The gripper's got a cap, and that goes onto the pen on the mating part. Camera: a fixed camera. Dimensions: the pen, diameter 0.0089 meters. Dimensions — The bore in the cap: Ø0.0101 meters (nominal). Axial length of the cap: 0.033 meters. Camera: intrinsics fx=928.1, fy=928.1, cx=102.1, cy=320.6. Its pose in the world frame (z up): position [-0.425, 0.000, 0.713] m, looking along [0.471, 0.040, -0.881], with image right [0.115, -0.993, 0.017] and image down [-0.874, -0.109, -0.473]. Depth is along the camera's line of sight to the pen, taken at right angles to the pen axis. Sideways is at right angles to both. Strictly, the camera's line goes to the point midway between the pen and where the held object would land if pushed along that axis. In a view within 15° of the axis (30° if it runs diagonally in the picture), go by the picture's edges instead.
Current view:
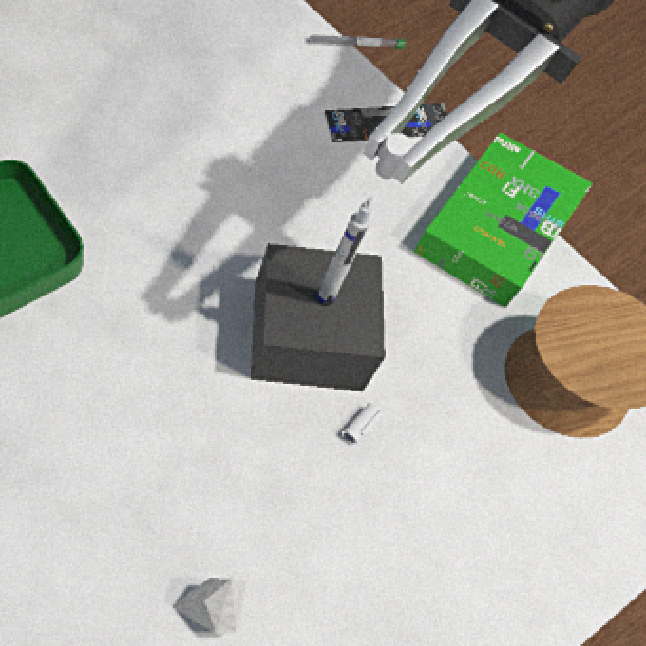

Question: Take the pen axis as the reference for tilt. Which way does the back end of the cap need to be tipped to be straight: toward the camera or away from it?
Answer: The back end needs to be tipped away from the camera.
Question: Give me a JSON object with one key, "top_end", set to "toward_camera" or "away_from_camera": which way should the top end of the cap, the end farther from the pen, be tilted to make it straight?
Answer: {"top_end": "away_from_camera"}
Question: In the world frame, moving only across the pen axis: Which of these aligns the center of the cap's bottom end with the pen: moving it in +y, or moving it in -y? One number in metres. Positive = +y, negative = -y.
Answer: +0.0014
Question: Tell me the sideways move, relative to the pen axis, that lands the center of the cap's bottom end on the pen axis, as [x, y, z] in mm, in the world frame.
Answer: [-0.3, 1.4, 0.0]
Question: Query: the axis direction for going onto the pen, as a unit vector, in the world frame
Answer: [0.00, 0.00, -1.00]
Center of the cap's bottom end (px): (386, 169)
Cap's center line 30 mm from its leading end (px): (397, 146)
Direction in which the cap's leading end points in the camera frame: [0.08, 0.30, 0.95]
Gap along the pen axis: 0.0302 m
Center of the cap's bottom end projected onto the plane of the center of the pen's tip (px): (373, 198)
